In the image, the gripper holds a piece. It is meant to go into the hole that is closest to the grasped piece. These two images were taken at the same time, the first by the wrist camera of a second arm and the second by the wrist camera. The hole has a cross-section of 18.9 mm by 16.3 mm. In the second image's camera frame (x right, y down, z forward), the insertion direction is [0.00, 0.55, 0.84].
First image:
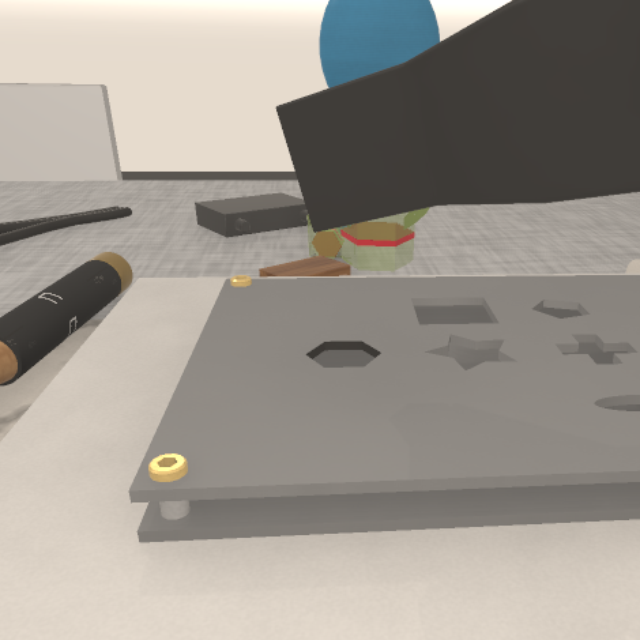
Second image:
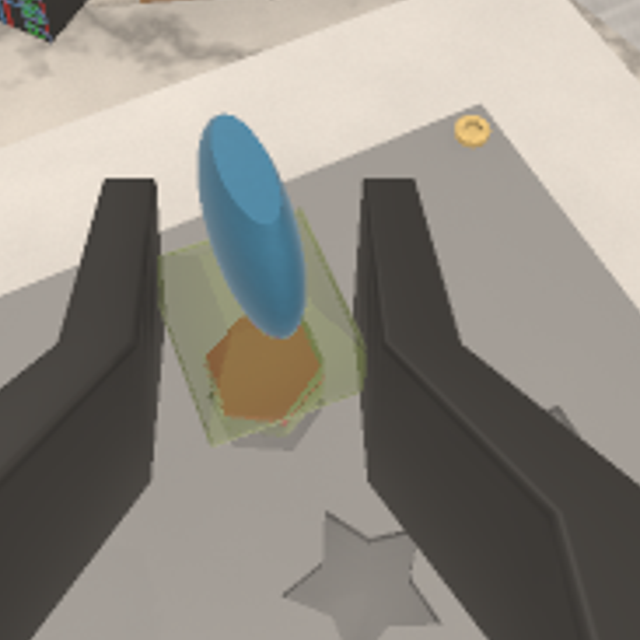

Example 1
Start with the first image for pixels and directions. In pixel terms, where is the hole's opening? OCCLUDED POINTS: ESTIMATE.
[343, 353]
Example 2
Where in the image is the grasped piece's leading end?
[377, 260]
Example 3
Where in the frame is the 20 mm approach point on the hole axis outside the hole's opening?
[341, 274]
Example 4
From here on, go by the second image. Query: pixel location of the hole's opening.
[266, 400]
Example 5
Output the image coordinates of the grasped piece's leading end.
[264, 387]
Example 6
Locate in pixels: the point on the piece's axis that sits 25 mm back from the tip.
[257, 304]
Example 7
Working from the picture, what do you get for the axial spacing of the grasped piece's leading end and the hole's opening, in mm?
24.5 mm
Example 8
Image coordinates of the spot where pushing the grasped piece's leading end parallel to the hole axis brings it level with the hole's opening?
[264, 455]
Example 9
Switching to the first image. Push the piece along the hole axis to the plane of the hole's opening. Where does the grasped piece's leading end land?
[377, 360]
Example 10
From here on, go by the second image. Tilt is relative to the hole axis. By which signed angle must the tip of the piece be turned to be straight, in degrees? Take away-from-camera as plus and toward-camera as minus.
-2°
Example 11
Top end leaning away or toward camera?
toward
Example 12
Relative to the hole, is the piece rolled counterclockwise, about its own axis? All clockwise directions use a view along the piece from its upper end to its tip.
No
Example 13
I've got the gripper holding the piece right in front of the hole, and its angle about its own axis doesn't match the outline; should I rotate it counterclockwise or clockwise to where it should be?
Rotate it 6° counterclockwise.
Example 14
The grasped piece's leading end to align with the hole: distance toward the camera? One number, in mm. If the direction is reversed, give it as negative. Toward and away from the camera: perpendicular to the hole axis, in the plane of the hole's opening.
-9.2
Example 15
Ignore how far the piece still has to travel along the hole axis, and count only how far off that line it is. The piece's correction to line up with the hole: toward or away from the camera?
Away
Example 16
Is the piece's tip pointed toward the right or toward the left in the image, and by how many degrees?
Toward the right, 2°
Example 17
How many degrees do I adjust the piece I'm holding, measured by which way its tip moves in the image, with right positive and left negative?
-2°
